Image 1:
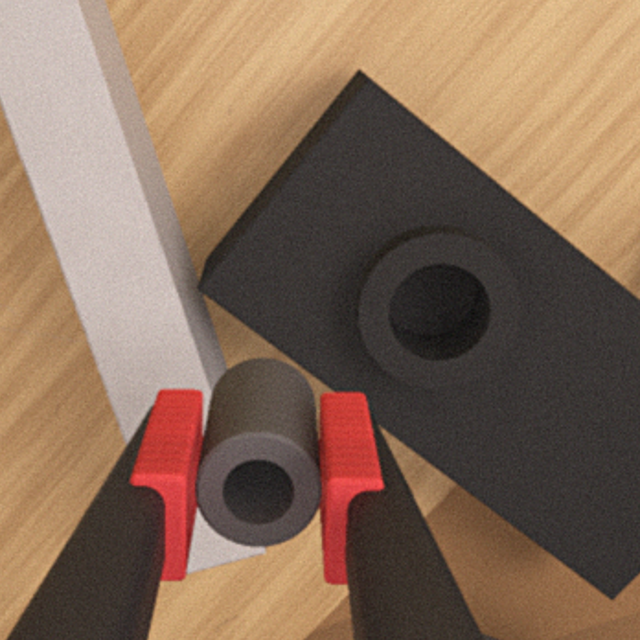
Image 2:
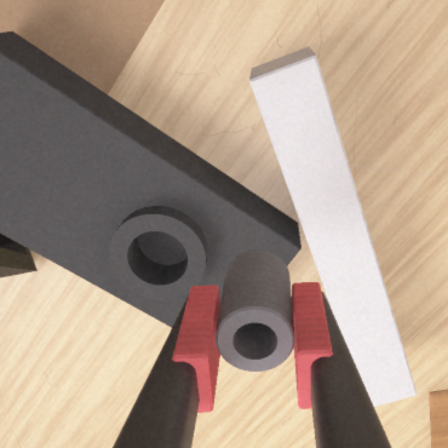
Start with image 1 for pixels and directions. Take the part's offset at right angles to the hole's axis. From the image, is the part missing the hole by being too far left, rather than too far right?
Yes

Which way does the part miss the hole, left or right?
left

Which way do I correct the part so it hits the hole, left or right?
right
